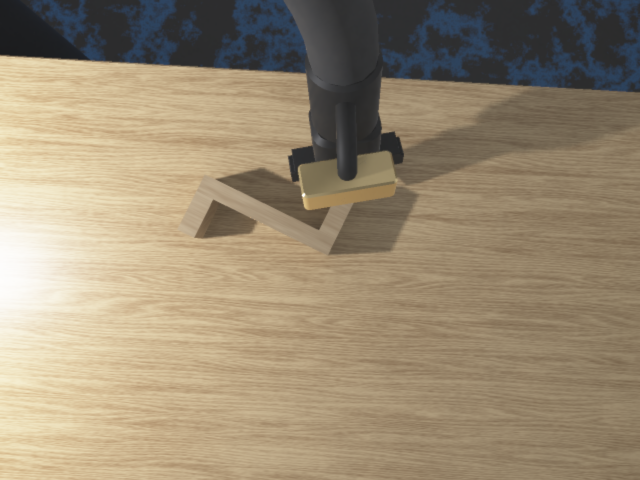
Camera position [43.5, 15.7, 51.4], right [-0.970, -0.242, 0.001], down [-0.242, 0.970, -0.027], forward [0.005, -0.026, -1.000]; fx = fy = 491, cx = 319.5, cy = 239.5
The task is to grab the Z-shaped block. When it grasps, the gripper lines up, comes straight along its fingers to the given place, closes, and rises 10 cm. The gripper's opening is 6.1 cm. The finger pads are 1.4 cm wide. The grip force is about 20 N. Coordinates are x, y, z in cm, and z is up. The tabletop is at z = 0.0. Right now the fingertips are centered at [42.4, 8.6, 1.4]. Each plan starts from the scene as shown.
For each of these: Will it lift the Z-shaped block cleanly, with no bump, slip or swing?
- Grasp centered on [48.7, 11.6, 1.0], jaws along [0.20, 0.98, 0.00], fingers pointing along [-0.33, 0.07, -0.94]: Yes
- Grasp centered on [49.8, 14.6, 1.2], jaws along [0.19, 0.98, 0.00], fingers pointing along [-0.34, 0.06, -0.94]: Yes
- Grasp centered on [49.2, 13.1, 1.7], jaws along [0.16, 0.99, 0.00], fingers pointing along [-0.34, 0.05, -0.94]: Yes
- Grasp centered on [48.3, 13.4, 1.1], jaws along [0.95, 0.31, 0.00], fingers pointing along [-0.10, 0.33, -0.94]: No
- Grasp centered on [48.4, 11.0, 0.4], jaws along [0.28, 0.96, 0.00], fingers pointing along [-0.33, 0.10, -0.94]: No
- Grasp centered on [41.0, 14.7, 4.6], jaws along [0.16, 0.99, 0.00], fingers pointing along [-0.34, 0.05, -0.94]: No
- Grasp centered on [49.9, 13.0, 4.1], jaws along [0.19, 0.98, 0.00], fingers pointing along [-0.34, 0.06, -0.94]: No
